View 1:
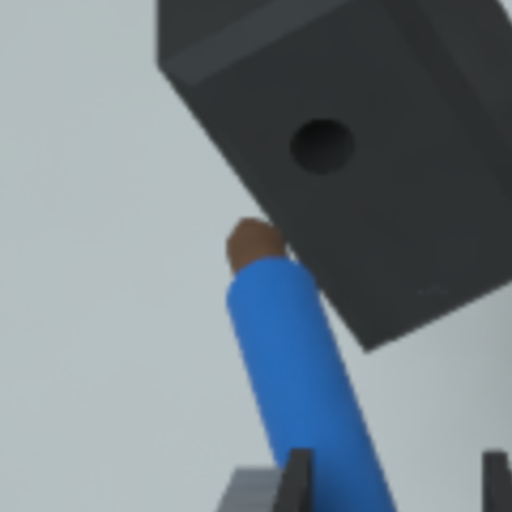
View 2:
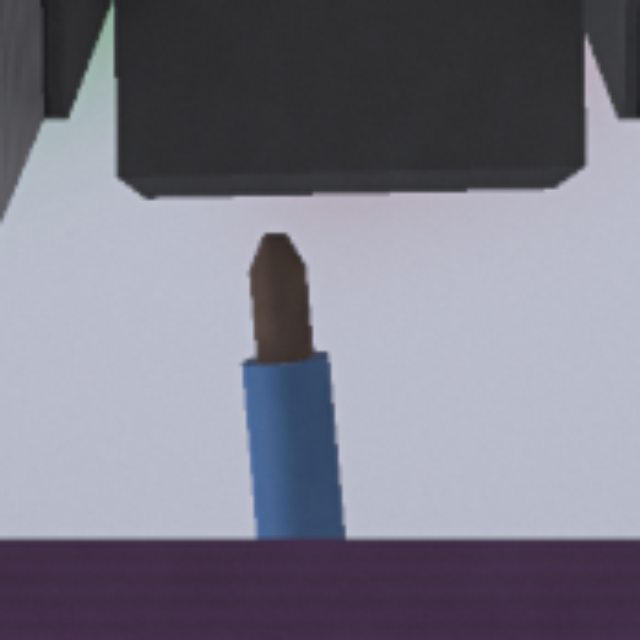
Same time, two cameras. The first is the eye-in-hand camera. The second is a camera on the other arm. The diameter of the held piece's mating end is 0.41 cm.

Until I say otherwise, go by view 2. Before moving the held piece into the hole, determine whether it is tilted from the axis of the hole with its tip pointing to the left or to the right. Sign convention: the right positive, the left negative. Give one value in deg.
-4.6
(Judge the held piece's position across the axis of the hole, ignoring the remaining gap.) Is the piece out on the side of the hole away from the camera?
Yes
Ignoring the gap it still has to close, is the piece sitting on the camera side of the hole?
No
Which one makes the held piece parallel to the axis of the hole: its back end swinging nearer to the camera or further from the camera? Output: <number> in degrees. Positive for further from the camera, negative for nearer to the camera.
7.7
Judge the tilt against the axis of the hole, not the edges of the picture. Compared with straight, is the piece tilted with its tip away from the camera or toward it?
It's tilted with its tip away from the camera.
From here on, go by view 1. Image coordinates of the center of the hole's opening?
[322, 146]
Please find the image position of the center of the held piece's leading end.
[248, 226]
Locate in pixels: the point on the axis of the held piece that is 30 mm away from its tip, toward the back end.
[337, 493]
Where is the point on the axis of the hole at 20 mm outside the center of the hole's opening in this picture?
[337, 309]
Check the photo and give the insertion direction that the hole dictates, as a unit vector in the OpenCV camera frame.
[-0.06, -0.63, 0.77]
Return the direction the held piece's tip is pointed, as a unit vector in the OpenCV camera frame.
[-0.22, -0.61, 0.76]
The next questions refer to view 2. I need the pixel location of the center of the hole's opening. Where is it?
[283, 166]
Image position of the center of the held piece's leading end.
[274, 233]
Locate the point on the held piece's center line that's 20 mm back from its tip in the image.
[300, 526]
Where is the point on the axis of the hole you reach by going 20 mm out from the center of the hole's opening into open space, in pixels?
[286, 460]
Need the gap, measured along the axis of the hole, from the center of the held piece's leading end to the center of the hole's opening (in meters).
0.0060 m
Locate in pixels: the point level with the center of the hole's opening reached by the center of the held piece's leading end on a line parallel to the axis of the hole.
[273, 148]
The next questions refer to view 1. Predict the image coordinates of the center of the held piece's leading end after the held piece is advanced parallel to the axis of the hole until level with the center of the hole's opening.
[246, 180]
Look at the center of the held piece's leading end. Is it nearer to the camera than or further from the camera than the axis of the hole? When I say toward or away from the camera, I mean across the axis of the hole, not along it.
further
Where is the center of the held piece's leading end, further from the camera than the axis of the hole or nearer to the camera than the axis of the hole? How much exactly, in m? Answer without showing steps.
further, 0.0024 m
